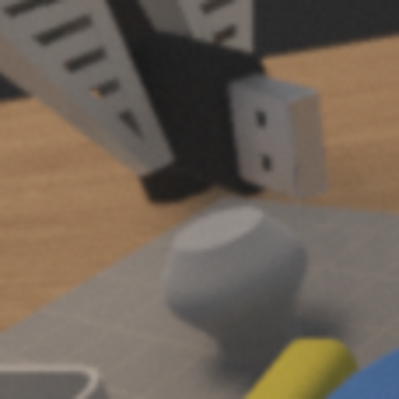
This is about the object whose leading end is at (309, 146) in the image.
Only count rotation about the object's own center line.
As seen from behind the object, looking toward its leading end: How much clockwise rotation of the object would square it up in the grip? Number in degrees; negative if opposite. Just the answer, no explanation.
10
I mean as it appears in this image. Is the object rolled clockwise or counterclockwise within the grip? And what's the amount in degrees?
10° clockwise
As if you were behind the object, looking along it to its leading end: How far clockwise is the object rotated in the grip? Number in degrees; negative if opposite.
-10
